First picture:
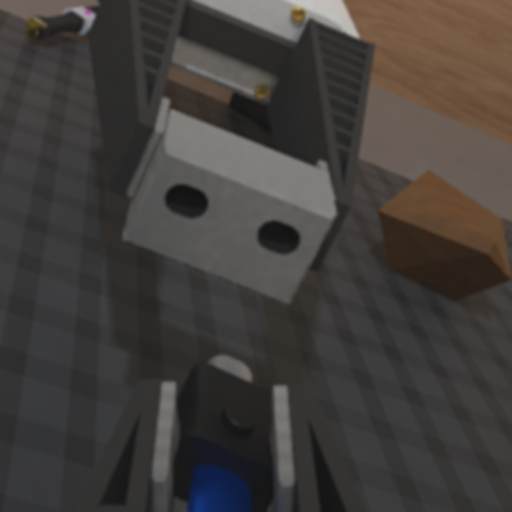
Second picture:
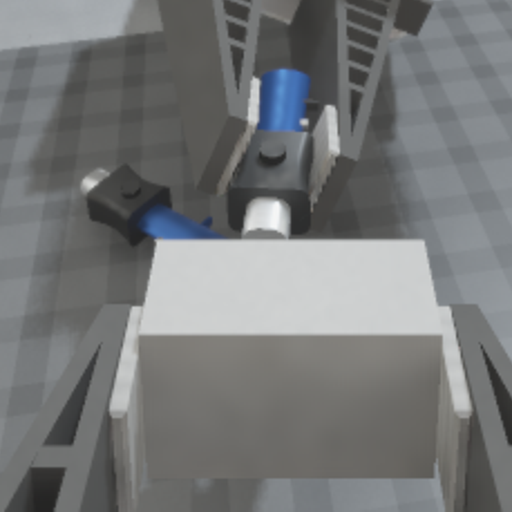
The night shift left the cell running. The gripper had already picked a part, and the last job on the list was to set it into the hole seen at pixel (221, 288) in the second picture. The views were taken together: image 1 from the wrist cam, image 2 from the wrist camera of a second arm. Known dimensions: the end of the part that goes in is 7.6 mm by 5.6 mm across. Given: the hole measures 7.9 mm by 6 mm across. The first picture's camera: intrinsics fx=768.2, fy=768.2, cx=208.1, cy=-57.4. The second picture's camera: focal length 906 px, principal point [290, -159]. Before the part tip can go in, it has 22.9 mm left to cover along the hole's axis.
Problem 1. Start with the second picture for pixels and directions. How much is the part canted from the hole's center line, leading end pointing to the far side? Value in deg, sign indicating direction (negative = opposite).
5
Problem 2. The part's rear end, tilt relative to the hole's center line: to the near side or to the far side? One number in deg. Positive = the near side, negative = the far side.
5
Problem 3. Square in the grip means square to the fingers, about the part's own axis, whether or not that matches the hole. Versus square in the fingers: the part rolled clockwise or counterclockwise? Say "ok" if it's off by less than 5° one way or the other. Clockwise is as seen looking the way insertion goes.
clockwise
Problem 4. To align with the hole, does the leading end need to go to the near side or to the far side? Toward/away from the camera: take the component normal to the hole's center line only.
near side
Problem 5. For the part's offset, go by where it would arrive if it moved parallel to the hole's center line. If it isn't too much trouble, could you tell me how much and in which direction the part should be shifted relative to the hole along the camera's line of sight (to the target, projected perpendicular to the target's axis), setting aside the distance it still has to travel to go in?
11 mm toward the camera
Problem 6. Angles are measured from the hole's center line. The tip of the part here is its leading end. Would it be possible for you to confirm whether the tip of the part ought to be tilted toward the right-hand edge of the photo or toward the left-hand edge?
It ought to be tilted toward the right-hand edge.
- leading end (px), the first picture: [228, 373]
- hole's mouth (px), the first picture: [278, 237]
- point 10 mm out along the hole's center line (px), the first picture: [282, 272]
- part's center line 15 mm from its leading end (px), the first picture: [224, 445]
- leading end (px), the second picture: [264, 241]
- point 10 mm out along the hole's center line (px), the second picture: [227, 235]
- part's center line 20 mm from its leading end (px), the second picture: [275, 157]
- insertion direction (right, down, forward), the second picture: [0.00, 0.28, -0.96]
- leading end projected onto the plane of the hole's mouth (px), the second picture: [260, 359]
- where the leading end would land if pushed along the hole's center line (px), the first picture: [228, 279]
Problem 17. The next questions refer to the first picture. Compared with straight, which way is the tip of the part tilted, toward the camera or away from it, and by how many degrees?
Away from the camera, 6°
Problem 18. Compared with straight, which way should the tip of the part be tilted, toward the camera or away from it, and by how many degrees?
Toward the camera, 6°
